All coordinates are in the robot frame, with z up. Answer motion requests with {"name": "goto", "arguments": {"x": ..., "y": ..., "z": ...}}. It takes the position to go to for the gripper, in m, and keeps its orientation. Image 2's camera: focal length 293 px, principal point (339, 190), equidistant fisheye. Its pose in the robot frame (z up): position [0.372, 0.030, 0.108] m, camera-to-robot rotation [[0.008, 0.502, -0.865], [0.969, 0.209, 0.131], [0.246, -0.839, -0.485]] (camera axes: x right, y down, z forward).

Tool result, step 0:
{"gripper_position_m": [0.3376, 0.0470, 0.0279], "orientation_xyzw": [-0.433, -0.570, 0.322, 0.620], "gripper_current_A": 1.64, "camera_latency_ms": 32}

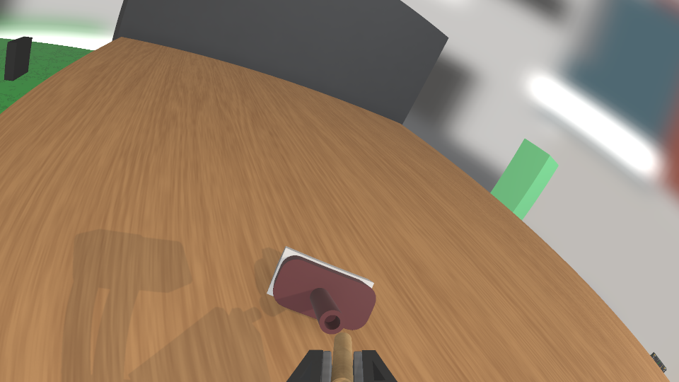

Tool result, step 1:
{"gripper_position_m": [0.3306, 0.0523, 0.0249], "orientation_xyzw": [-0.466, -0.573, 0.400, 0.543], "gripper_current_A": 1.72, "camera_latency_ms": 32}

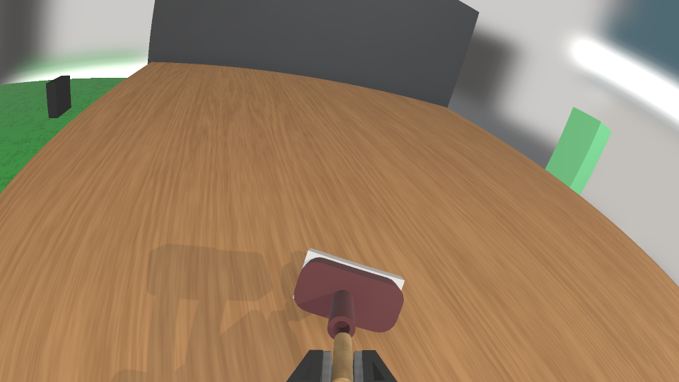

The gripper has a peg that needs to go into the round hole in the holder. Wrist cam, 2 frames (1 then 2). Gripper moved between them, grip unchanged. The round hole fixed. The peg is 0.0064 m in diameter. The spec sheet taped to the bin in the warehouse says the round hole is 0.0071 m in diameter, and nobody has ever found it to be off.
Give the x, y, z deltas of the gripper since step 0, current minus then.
[-0.0070, 0.0053, -0.0030]
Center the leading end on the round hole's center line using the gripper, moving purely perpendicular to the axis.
{"name": "goto", "arguments": {"x": 0.3306, "y": 0.0516, "z": 0.0247}}
